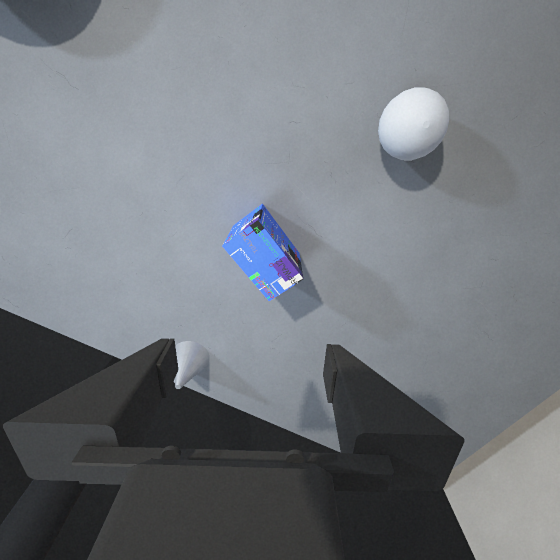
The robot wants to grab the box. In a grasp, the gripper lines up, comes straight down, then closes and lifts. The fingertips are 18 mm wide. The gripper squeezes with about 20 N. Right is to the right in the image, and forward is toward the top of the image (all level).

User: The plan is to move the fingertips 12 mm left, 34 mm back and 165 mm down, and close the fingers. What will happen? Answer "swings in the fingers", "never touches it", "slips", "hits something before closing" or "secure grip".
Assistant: hits something before closing

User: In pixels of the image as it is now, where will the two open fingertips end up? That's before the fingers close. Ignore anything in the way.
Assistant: [222, 273] and [289, 275]

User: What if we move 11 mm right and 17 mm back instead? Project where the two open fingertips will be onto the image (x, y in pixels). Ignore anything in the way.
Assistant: [205, 383] and [345, 388]

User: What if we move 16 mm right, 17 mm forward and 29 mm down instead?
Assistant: [220, 290] and [350, 295]

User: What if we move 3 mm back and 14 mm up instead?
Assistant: [166, 382] and [328, 387]

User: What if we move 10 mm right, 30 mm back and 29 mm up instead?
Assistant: [189, 461] and [352, 465]

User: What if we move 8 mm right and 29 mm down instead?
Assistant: [208, 319] and [332, 323]

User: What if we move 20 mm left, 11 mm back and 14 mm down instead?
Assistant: [149, 353] and [280, 357]

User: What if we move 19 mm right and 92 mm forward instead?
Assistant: [195, 121] and [403, 130]

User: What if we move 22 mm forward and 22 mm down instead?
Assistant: [184, 288] and [321, 293]
